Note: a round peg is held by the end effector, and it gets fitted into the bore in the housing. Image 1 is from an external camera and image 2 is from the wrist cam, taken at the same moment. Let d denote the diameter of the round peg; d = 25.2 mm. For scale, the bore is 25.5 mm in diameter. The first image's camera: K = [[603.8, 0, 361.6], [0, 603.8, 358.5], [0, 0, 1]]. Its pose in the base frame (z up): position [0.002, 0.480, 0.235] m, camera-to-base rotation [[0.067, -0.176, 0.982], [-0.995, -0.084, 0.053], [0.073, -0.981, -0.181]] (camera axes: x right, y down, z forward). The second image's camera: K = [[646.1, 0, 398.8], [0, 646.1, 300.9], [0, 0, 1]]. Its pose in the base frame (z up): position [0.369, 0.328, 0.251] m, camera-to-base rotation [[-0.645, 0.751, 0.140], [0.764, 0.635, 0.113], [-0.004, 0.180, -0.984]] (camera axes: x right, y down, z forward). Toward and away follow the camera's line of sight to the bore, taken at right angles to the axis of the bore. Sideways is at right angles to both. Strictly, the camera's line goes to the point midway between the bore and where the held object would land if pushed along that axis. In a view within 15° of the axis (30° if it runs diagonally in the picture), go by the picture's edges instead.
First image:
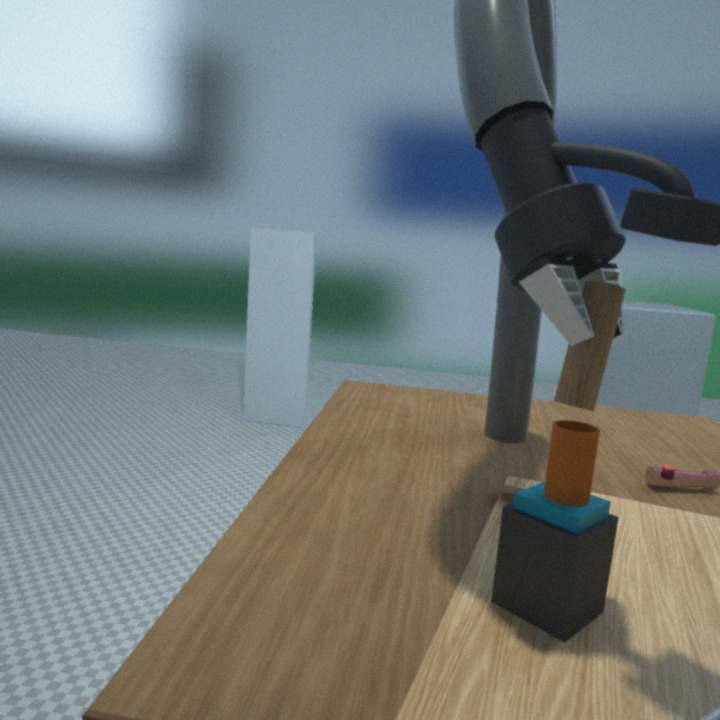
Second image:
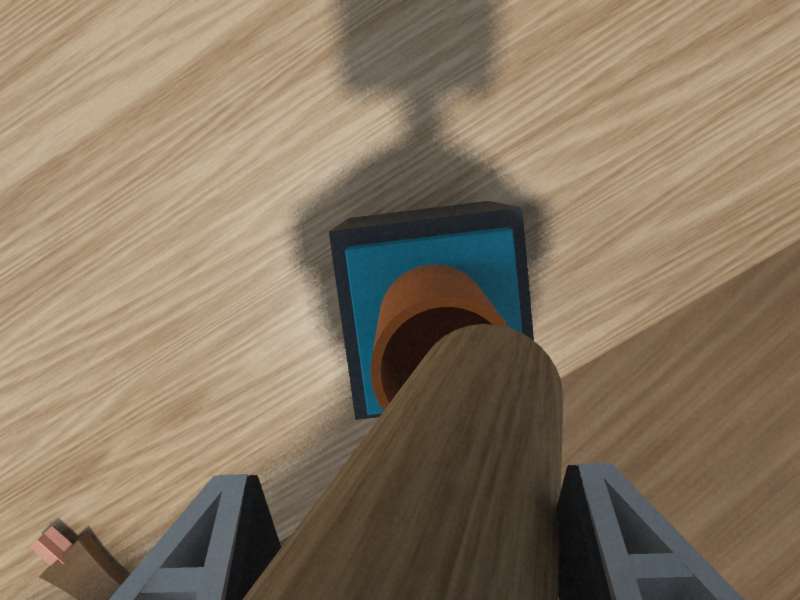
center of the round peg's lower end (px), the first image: (573, 406)
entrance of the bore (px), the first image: (576, 426)
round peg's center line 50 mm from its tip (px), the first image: (593, 331)
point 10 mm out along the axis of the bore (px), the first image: (578, 411)
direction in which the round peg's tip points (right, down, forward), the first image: [-0.25, 0.97, 0.01]
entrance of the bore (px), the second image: (446, 371)
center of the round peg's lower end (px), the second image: (487, 395)
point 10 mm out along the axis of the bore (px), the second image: (450, 387)
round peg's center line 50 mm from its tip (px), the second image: (426, 569)
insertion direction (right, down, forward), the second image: [0.00, -0.18, 0.98]
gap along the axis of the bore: 14 mm
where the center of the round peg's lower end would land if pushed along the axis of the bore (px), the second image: (478, 371)
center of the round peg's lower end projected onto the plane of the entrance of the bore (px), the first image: (570, 427)
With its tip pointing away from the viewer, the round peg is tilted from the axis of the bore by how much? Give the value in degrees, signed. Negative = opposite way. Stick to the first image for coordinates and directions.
-13
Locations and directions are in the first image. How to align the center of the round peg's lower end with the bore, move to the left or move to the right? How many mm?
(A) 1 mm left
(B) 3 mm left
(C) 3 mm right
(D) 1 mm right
C
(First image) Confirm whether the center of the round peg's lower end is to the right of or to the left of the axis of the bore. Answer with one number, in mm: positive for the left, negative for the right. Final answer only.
3
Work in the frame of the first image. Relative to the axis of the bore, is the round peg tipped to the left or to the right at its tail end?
right
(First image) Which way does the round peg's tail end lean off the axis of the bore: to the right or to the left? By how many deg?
right, 6°
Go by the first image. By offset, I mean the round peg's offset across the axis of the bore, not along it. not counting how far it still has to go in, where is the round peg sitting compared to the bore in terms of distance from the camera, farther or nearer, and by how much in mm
nearer, 5 mm
